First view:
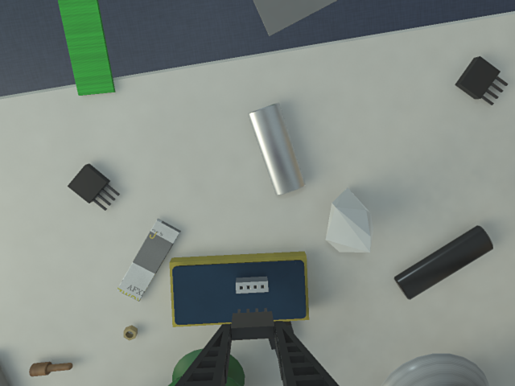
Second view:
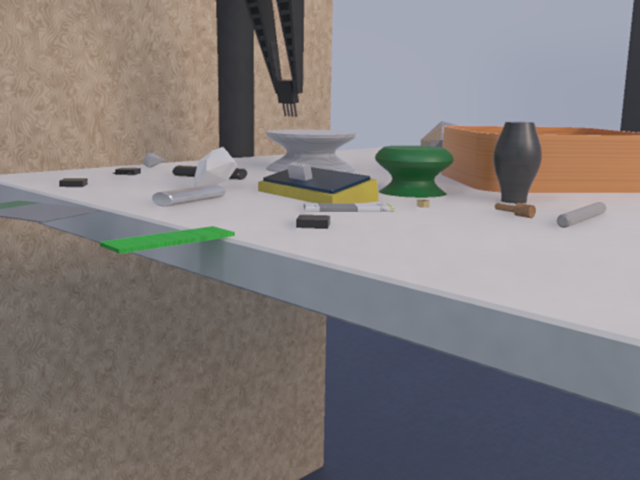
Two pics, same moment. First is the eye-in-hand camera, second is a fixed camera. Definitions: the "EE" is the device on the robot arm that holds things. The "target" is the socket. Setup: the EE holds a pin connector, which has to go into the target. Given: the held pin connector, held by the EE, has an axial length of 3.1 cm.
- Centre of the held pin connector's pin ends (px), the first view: [252, 309]
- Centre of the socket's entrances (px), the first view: [252, 287]
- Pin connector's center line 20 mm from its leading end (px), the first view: [252, 324]
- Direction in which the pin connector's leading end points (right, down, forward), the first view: [-0.02, -0.02, 1.00]
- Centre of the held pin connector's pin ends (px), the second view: [290, 116]
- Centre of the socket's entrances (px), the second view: [298, 164]
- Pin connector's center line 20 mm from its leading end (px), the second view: [287, 92]
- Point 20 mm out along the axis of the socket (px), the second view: [294, 141]
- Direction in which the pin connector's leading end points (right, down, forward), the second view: [0.15, 0.93, 0.32]
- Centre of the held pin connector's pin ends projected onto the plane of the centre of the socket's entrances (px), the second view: [298, 164]
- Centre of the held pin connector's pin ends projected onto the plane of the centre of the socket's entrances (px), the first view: [252, 287]
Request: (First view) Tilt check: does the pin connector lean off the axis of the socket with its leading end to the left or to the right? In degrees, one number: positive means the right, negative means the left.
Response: 0.0
